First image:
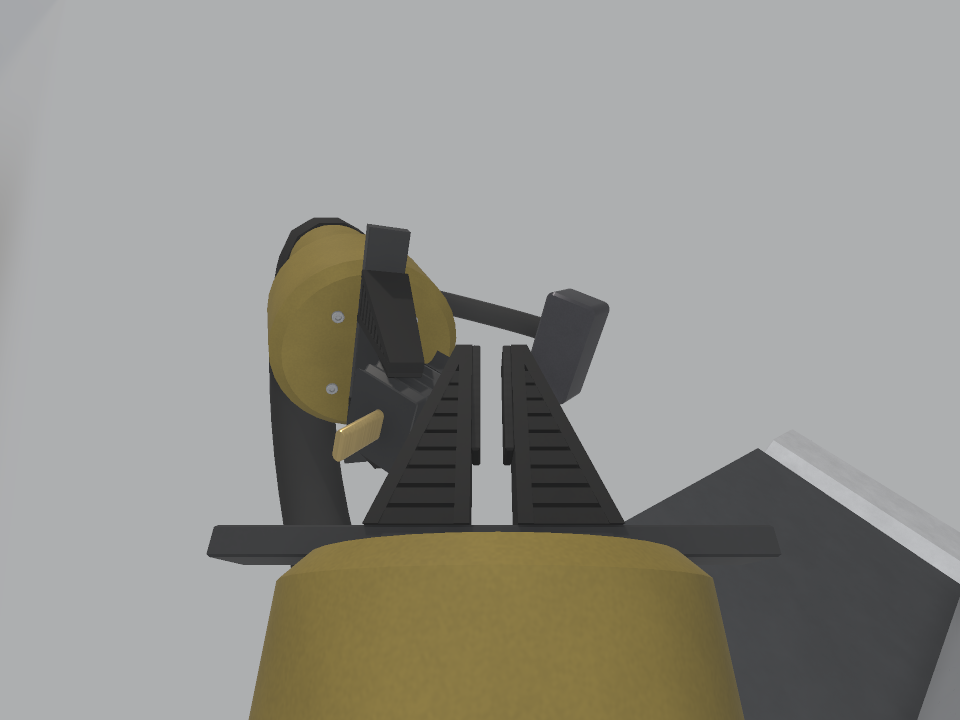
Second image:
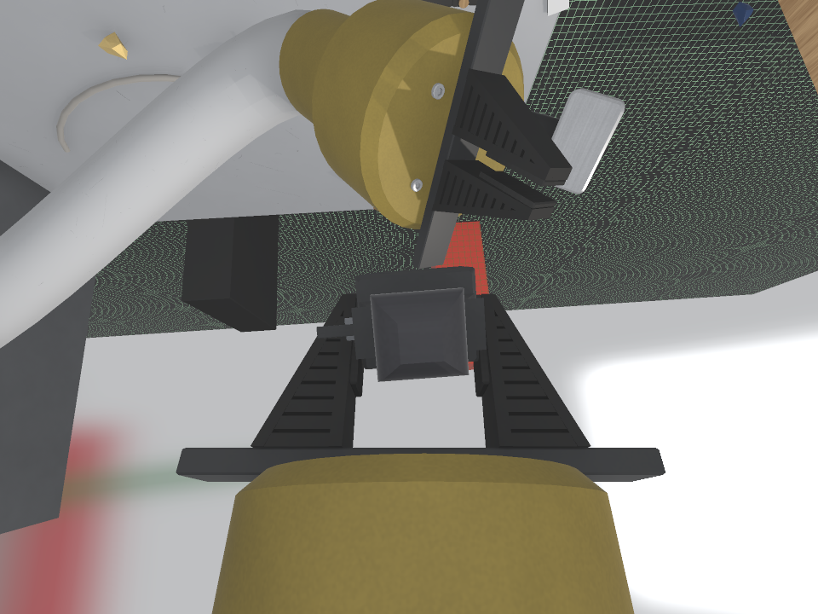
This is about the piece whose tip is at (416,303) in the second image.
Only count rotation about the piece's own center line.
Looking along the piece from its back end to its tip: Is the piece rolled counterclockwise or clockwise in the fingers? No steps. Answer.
Counterclockwise
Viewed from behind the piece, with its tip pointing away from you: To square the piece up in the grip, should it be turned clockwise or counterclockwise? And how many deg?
4° clockwise
